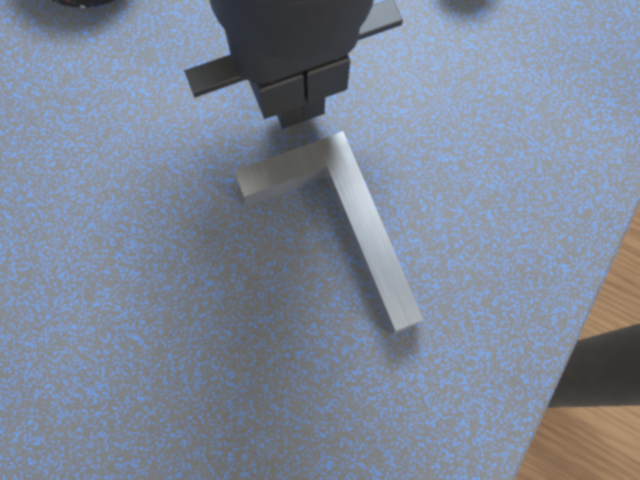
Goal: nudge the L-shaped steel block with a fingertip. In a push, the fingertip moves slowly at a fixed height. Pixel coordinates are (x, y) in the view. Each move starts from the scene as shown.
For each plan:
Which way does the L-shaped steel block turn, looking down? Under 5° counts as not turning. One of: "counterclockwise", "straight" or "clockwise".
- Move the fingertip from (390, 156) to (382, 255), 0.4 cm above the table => clockwise
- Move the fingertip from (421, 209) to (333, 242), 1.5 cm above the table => clockwise
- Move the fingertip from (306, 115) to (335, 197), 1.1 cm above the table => straight
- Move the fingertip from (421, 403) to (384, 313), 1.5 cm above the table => straight
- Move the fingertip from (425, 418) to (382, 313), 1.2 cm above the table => straight
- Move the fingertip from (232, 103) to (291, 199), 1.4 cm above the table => counterclockwise
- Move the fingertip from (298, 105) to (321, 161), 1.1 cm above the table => straight
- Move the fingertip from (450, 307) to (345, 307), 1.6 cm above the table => clockwise
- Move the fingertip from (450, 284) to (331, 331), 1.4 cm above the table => clockwise
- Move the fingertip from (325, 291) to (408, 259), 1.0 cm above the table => counterclockwise
